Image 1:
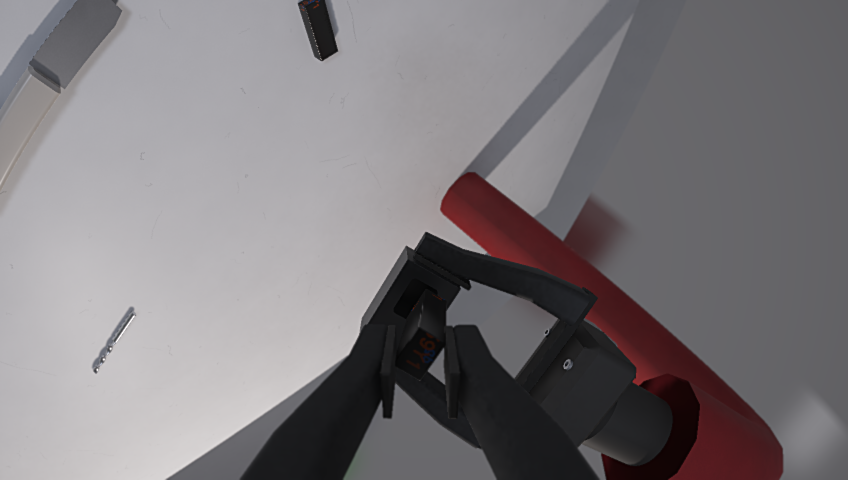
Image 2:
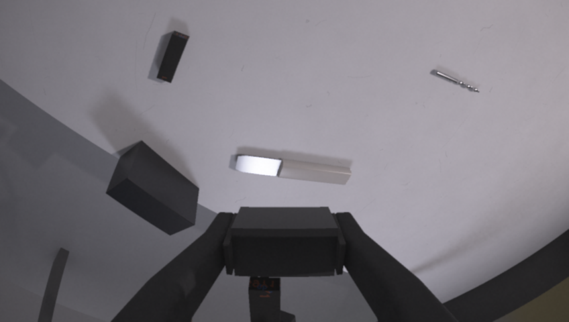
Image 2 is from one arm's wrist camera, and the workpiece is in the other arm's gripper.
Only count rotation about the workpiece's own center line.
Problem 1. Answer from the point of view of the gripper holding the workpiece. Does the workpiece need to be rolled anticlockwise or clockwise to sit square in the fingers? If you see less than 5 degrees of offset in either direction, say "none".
anticlockwise
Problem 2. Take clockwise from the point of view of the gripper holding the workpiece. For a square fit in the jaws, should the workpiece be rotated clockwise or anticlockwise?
anticlockwise
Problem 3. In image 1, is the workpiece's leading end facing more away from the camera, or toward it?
away
